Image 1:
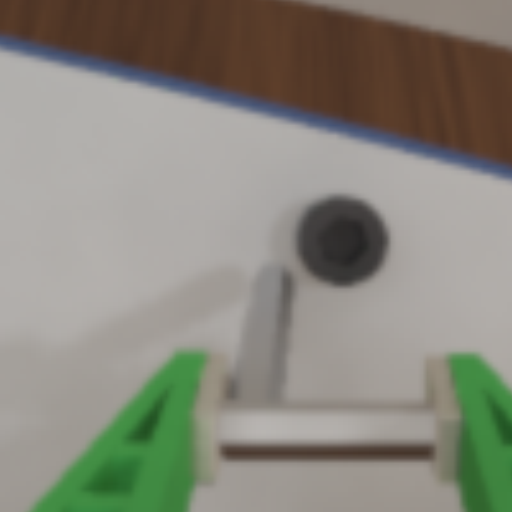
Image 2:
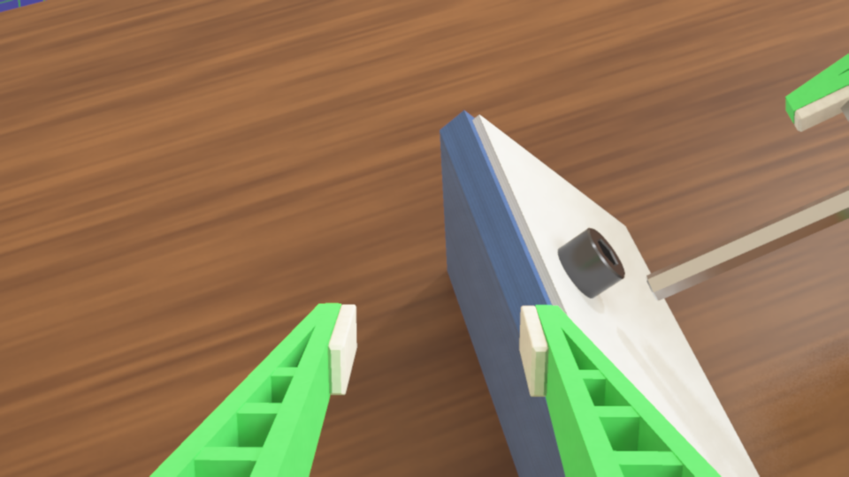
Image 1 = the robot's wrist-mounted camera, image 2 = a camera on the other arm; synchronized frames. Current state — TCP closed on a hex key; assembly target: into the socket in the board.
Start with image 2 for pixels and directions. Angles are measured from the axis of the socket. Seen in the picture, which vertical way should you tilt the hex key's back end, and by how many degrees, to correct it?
Up, 9°

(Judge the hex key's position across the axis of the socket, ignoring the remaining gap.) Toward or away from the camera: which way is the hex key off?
Away from the camera

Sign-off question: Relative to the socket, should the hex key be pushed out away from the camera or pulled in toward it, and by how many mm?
In toward the camera, 2.2 mm

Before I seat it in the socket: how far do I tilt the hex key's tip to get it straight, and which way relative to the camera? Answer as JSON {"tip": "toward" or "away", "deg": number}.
{"tip": "away", "deg": 9}

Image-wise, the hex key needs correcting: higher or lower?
Higher
